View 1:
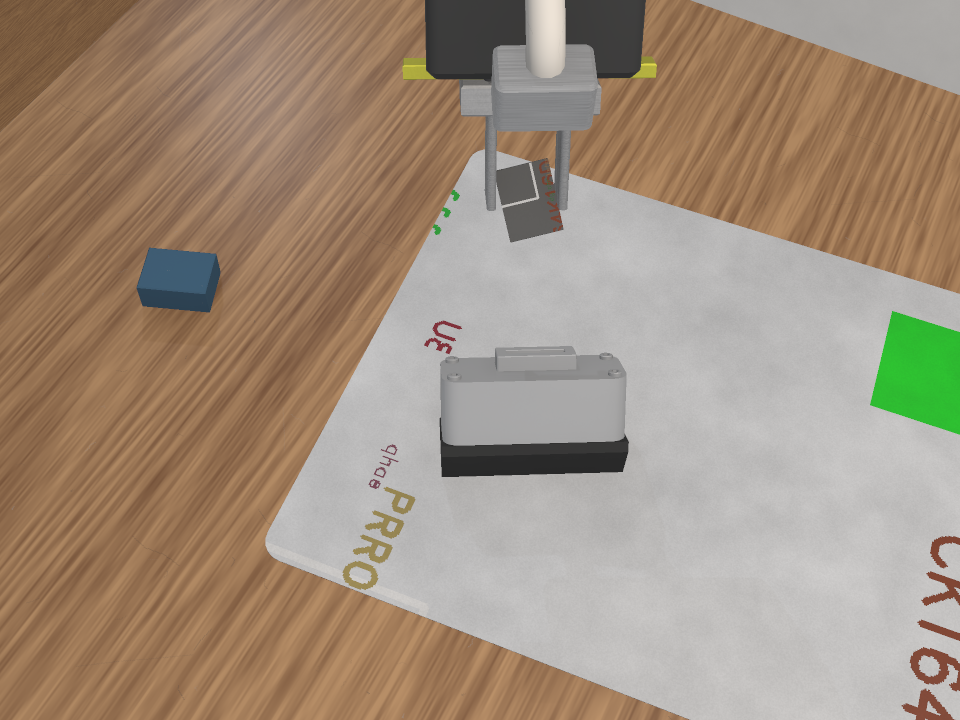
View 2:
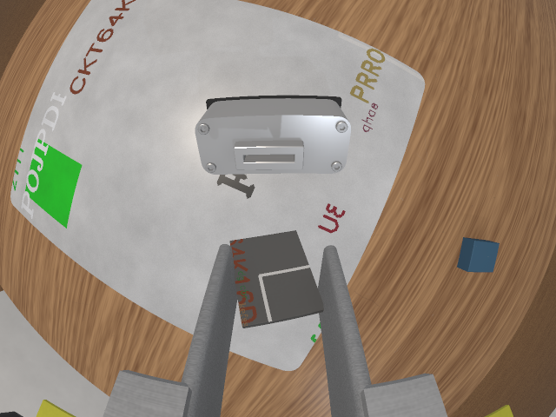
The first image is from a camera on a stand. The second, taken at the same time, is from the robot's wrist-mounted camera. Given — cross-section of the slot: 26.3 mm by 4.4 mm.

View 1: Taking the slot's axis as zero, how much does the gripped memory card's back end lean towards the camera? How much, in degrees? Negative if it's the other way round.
1

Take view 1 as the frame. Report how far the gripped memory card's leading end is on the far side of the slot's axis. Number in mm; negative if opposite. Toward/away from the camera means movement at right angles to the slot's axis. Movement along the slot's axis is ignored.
0.8
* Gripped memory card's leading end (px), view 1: (536, 235)
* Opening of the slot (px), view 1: (535, 351)
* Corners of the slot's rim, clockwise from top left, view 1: (506, 350), (563, 349), (565, 351), (506, 353)
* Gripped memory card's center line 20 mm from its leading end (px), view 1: (526, 191)
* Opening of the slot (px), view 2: (269, 158)
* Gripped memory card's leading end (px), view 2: (263, 237)
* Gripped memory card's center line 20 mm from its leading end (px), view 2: (275, 284)
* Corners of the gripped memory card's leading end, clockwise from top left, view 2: (229, 240), (296, 229), (295, 233), (230, 244)
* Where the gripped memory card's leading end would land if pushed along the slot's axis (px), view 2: (268, 159)
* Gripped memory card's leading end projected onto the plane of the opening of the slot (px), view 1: (535, 350)
